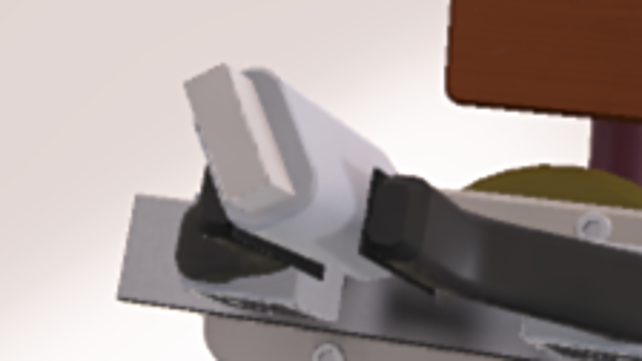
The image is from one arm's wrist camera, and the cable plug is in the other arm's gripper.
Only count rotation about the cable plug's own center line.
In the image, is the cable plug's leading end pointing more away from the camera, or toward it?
toward

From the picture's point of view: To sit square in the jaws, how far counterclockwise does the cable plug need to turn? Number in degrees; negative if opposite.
-31.6

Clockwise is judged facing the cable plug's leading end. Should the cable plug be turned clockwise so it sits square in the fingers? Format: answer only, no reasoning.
yes

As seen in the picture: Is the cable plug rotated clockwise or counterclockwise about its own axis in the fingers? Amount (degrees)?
31.6° counterclockwise

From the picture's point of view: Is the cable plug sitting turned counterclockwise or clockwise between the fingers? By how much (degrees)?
31.6° counterclockwise
